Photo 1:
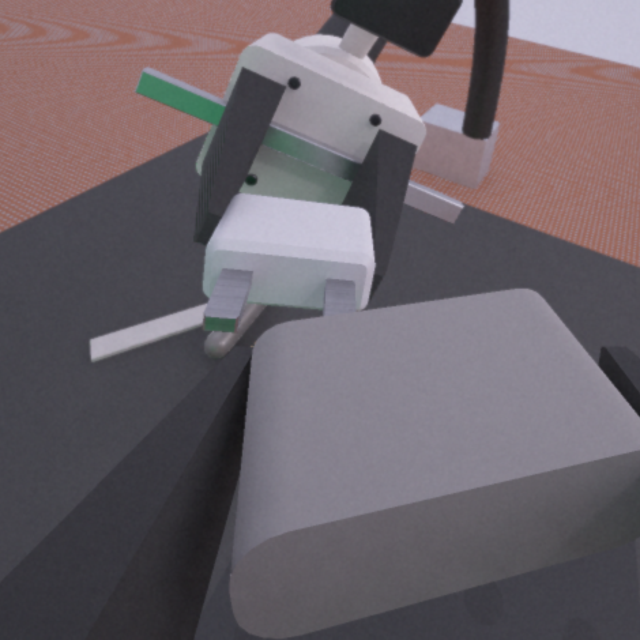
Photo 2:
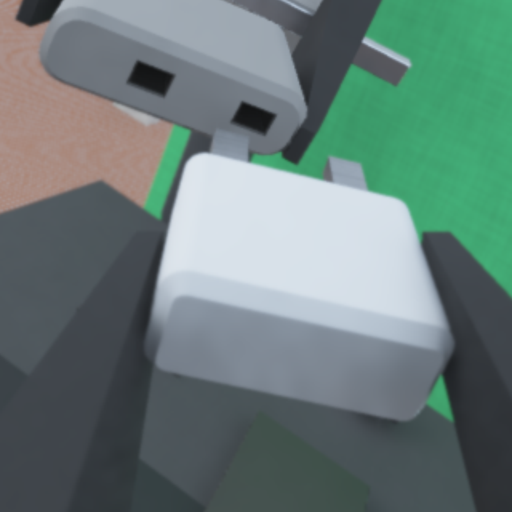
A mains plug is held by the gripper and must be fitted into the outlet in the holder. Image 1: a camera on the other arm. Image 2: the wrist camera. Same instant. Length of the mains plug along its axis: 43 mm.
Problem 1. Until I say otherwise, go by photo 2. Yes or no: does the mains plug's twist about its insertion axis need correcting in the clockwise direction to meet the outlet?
Yes
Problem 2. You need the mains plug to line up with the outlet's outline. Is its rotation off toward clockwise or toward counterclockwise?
It's off toward counterclockwise.
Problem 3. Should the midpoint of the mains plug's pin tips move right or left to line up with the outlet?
Left
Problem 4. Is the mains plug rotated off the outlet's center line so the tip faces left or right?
Right
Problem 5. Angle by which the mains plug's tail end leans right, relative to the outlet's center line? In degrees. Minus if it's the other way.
-5.1
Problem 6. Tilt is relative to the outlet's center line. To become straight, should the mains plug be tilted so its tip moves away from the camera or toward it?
It should be tilted so its tip moves toward the camera.
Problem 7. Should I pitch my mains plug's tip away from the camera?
No.
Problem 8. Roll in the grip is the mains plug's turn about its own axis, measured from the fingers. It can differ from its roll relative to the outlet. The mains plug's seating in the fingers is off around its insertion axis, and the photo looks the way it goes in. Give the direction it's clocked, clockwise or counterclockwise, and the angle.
clockwise, 15.9°
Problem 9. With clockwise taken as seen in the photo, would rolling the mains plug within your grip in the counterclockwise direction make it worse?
No
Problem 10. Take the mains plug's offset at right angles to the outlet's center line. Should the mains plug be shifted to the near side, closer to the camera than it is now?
Yes
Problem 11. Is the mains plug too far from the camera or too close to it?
Too far from the camera, by 9 mm.
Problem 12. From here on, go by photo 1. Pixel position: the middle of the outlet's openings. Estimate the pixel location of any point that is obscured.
(378, 340)
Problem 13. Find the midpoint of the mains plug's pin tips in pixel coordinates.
(280, 329)
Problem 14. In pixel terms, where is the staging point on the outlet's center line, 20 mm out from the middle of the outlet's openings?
(363, 279)
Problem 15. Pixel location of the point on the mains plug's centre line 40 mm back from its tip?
(298, 229)
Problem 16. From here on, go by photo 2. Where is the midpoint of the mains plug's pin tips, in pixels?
(285, 153)
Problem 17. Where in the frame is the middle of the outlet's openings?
(203, 99)
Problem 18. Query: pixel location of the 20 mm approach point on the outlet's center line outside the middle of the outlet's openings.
(202, 163)
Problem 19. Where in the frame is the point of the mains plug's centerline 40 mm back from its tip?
(297, 337)
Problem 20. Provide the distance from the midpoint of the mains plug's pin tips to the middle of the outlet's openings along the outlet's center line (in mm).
8 mm
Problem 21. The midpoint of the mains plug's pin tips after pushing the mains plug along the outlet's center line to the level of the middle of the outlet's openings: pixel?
(281, 131)
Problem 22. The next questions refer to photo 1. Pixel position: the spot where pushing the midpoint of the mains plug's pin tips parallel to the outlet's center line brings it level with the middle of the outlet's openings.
(280, 357)
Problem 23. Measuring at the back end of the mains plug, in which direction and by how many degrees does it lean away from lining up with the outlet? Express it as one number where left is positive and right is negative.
-5.8°
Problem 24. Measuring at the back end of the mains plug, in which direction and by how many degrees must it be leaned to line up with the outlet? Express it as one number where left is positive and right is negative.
+5.8°
